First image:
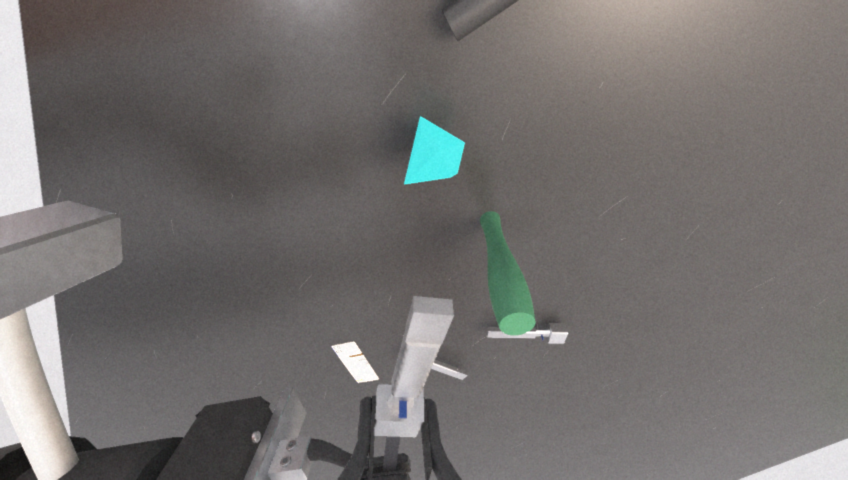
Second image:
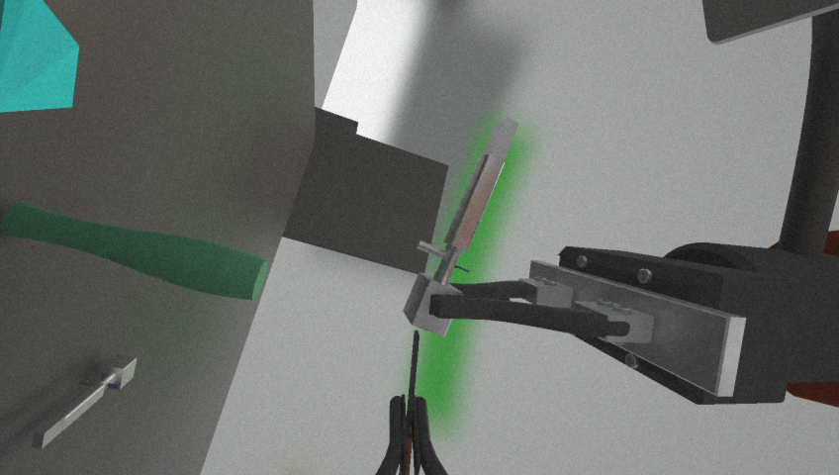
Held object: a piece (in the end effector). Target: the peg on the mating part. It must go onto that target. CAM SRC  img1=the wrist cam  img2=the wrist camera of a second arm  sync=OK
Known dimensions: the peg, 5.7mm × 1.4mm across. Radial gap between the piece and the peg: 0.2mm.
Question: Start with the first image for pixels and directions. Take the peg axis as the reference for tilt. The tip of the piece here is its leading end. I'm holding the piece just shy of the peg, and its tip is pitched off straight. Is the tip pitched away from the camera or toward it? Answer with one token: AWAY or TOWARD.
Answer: AWAY
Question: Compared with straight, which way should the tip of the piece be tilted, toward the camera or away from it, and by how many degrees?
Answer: Toward the camera, 18°
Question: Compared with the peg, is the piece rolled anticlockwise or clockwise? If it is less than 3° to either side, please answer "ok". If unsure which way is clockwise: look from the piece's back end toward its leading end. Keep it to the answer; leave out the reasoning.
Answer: Anticlockwise
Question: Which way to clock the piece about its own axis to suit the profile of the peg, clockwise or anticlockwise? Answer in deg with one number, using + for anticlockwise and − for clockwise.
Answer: -5
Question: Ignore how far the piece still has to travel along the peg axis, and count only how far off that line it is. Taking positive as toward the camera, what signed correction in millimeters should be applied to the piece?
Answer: -1.7 mm
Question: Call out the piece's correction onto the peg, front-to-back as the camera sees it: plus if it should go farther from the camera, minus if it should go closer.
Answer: +1.7 mm
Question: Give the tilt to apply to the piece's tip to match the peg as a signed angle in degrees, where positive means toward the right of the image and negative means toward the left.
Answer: +4°
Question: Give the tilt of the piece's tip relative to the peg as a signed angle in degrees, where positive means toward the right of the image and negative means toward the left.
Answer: -4°
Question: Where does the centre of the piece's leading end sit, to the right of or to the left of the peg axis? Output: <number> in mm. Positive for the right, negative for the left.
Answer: -0.3
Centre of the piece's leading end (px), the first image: [394, 419]
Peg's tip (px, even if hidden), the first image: [395, 421]
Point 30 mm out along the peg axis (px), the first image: [402, 365]
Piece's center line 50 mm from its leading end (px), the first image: [416, 356]
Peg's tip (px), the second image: [416, 332]
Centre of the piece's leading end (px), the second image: [422, 323]
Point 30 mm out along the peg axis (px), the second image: [424, 248]
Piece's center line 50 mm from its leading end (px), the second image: [478, 191]
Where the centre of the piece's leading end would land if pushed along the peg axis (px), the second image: [421, 333]
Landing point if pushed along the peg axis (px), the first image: [394, 425]
